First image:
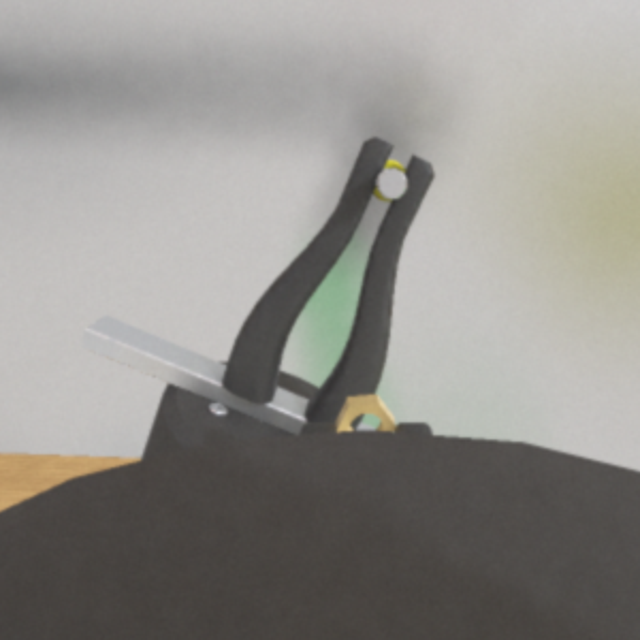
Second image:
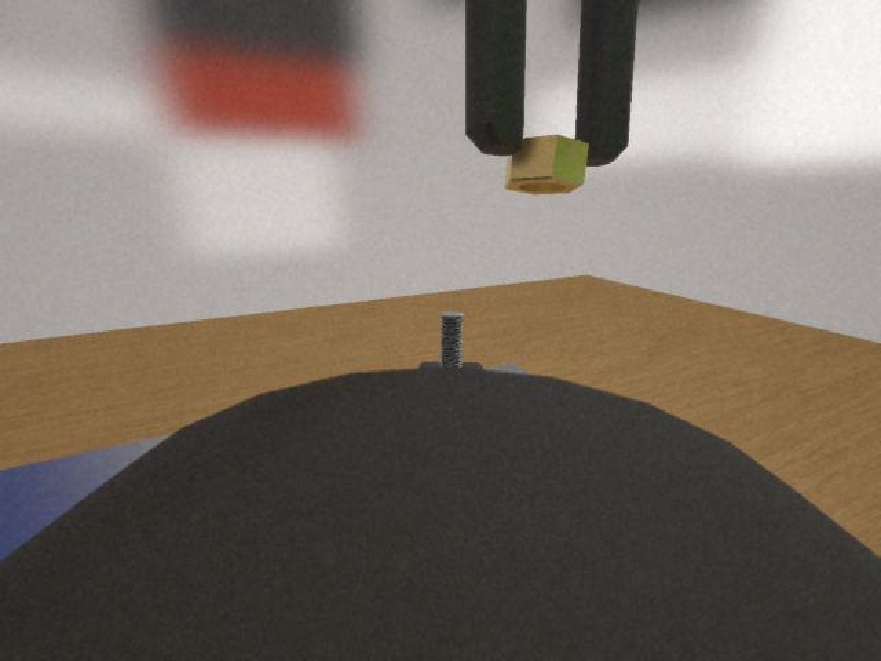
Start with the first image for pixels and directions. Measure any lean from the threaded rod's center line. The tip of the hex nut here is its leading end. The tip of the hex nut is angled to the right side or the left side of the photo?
It is angled to the left side.
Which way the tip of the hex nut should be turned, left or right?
It should be turned to the right.
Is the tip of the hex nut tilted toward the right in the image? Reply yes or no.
no
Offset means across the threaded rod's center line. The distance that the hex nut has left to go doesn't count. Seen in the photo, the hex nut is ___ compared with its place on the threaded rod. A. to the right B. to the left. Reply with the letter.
B
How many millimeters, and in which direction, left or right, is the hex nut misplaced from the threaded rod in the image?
5.2 mm, left
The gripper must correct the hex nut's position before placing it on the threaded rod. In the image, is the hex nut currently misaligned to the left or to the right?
To the left
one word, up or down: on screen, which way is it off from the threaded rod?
down
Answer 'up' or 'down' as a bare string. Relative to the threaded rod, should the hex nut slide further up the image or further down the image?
up
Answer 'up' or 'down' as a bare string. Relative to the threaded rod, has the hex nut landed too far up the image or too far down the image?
down
